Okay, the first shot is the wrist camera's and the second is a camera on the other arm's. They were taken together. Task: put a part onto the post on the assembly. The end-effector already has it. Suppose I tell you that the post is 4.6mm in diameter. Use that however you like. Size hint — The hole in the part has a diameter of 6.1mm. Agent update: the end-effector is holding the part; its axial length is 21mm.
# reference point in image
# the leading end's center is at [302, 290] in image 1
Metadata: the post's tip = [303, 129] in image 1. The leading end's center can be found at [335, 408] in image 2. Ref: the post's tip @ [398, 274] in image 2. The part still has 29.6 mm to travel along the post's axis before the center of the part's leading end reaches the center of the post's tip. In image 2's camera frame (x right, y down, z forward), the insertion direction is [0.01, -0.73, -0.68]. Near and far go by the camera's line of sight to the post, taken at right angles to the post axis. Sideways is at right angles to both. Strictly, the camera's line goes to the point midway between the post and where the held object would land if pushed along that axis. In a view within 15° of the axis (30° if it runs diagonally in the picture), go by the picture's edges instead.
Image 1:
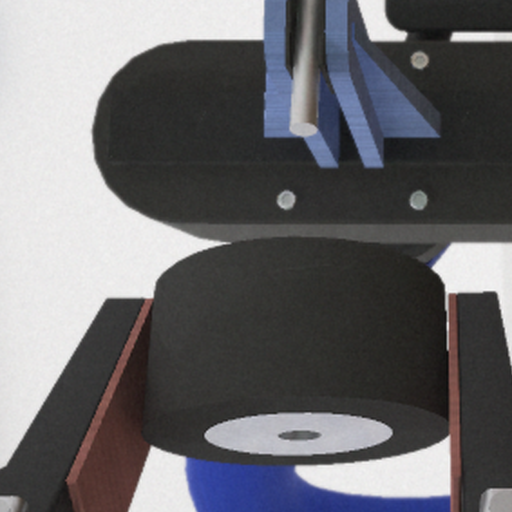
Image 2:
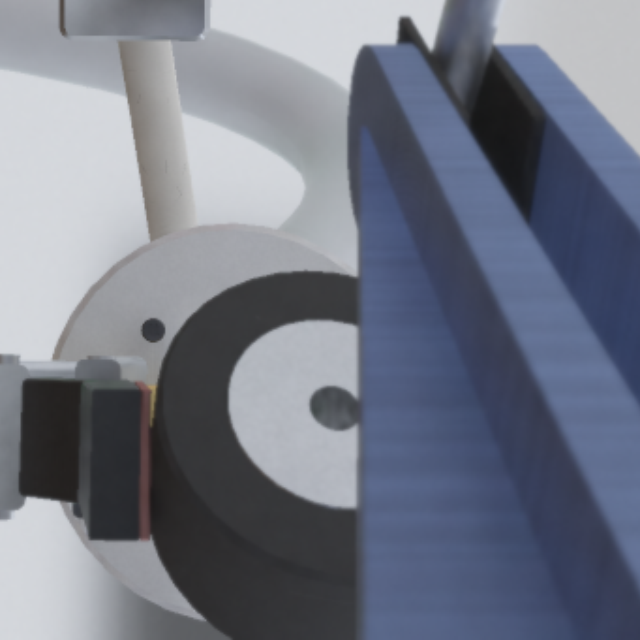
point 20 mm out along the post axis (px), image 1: [296, 241]
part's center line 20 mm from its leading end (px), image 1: [299, 426]
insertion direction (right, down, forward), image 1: [-0.01, -0.88, 0.47]
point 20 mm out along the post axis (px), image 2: [367, 387]
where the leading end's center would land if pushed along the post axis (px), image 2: [375, 247]
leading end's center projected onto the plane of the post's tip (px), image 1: [312, 118]
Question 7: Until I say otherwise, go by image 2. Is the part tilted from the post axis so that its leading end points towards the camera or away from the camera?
away
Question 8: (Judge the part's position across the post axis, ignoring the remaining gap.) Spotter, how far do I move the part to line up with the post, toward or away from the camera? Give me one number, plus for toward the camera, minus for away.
+2.6 mm
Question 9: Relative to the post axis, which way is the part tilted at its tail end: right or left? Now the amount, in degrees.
left, 1°
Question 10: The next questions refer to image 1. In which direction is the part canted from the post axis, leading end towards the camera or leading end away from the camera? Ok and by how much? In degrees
towards, 1°
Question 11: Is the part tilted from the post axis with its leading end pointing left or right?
left
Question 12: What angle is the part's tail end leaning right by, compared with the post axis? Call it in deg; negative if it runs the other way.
+2
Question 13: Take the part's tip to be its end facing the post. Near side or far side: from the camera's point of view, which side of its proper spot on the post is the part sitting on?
Near side
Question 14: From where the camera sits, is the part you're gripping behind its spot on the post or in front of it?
In front
